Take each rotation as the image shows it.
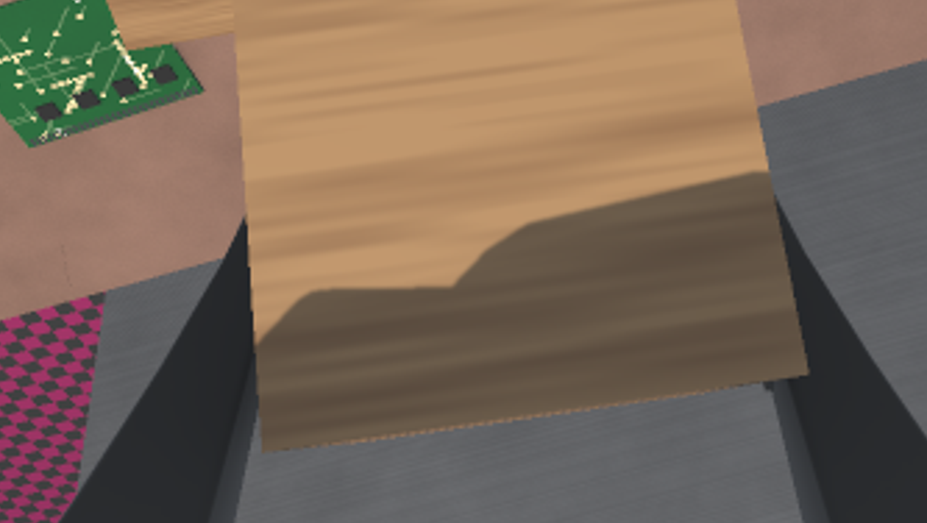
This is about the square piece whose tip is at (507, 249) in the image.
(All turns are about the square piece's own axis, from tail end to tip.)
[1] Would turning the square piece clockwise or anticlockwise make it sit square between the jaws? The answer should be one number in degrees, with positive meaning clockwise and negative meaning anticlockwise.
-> +7
